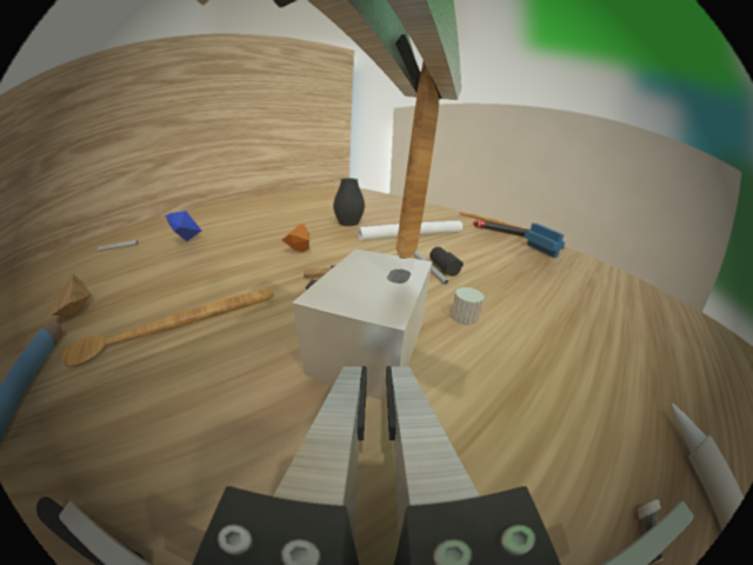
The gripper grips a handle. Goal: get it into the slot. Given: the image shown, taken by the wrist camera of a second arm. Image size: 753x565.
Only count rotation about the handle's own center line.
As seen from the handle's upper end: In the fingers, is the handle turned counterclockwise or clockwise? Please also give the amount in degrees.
17° clockwise
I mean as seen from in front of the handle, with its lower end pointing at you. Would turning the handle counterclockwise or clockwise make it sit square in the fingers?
clockwise
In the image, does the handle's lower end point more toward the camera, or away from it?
away
